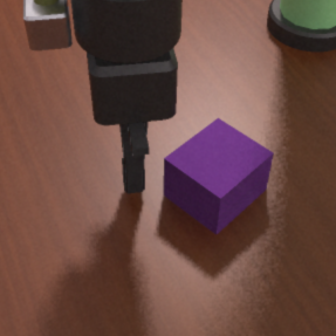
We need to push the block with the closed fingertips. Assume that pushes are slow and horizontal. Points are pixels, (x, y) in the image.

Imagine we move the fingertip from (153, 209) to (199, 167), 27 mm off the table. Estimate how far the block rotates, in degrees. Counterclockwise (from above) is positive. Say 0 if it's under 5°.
-25
